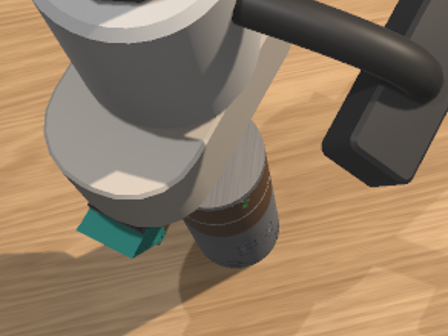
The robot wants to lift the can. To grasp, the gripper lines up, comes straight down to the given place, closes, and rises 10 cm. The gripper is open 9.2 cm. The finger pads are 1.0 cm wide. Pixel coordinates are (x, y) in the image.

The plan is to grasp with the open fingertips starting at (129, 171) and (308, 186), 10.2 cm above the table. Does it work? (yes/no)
yes
